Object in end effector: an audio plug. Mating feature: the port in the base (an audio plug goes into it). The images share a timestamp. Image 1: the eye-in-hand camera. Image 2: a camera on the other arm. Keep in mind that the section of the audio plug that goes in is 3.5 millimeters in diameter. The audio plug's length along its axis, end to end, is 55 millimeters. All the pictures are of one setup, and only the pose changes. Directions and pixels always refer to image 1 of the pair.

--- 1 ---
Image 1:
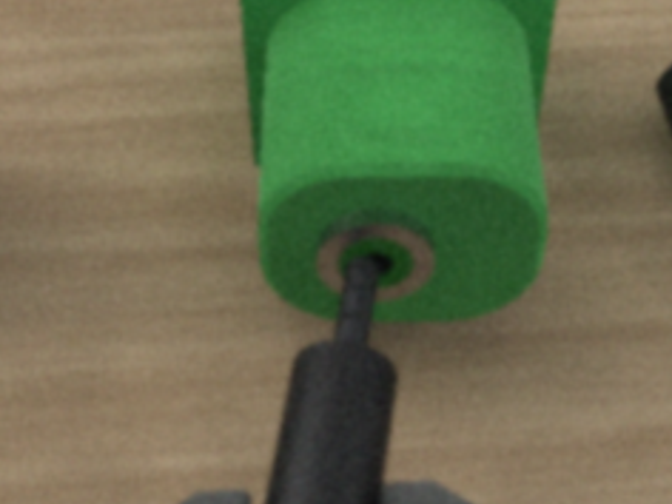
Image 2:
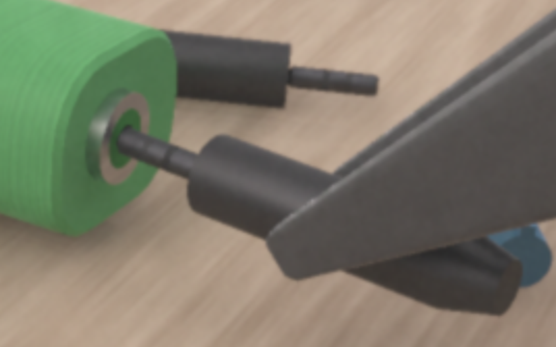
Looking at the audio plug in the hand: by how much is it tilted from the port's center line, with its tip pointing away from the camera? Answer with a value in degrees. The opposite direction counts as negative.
0
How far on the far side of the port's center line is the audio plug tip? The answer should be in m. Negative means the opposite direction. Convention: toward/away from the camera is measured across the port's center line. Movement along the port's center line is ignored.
0.000
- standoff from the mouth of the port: 0.000 m

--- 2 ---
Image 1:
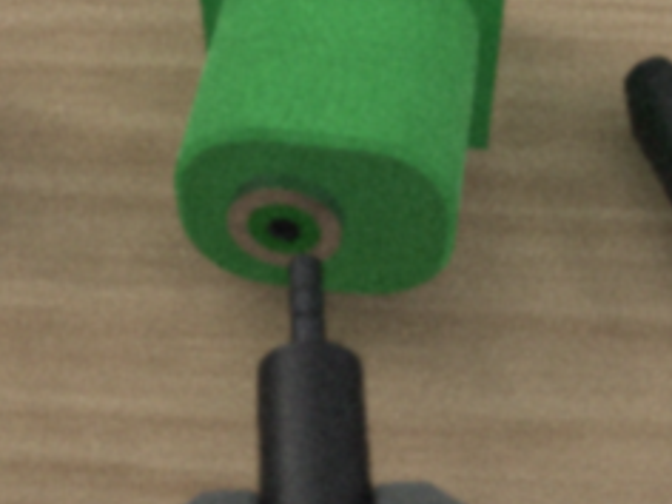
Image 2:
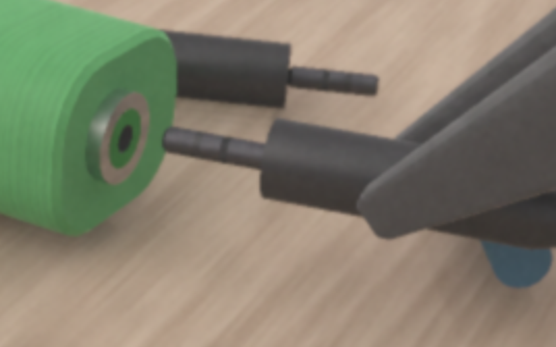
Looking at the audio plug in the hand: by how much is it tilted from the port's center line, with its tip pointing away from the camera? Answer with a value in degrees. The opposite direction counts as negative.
3
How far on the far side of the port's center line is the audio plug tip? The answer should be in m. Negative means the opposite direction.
-0.001
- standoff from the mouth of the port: 0.004 m

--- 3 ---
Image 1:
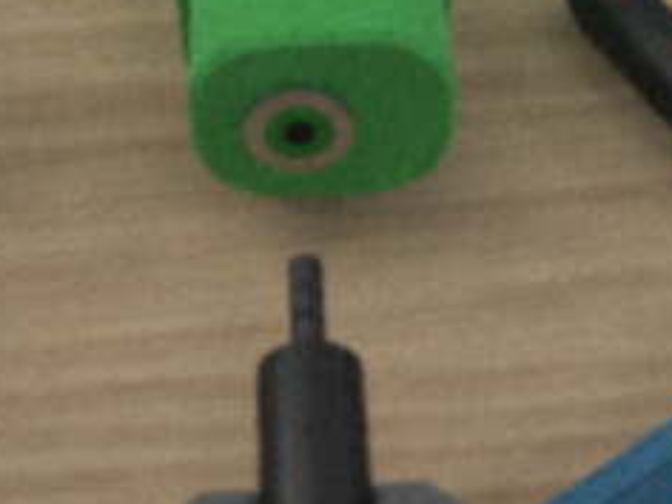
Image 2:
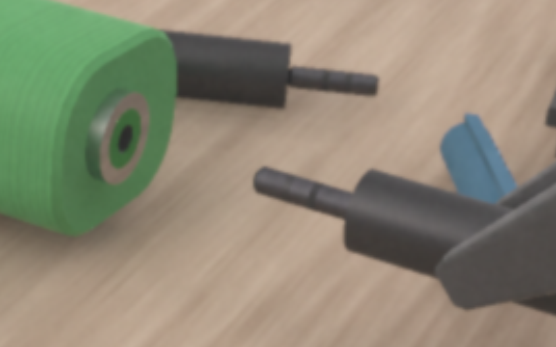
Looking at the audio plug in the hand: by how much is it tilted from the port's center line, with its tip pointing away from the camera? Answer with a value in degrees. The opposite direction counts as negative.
0
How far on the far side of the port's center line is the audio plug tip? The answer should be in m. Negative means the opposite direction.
0.000
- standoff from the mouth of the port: 0.019 m

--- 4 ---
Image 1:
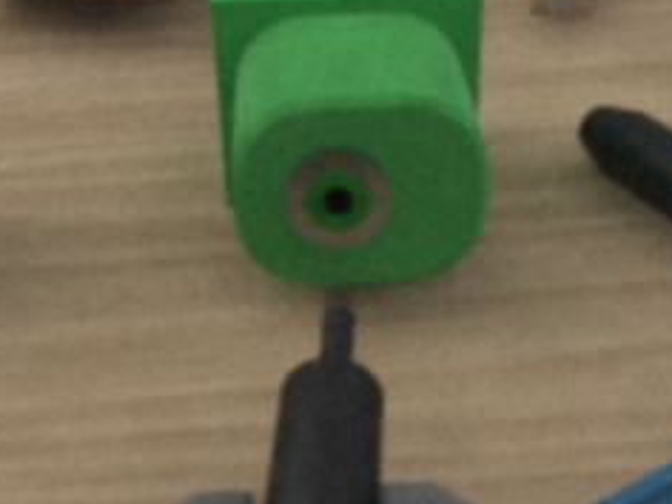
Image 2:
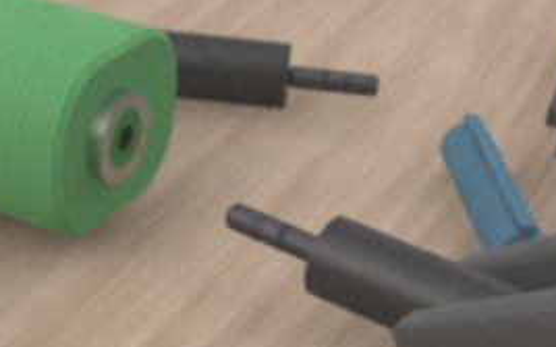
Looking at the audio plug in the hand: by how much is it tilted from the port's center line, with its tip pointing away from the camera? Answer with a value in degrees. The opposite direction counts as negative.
-2
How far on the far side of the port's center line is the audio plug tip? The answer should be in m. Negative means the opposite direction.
0.005
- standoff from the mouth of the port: 0.016 m

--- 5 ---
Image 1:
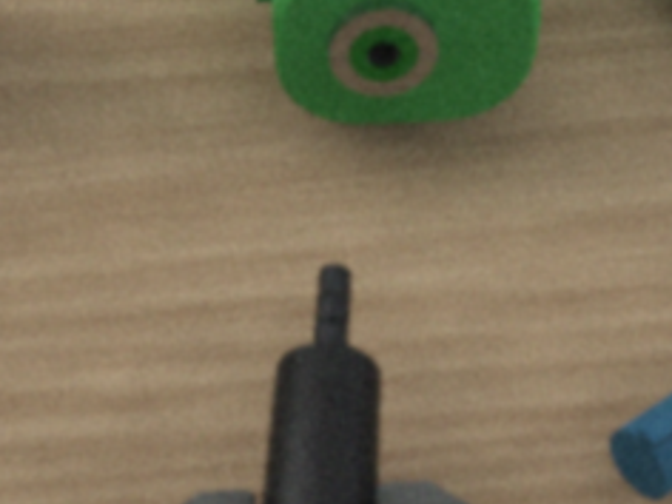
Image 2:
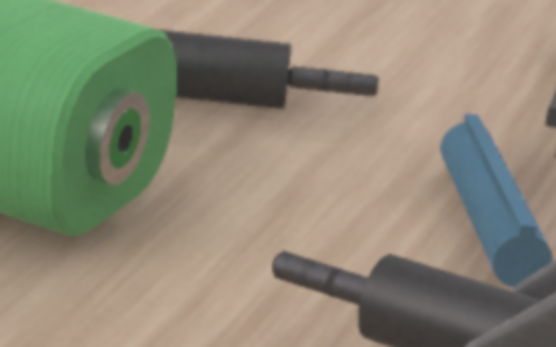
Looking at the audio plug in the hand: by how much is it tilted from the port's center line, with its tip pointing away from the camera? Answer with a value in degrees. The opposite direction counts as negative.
4
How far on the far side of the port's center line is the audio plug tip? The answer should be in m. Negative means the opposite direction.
0.006
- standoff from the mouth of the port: 0.026 m
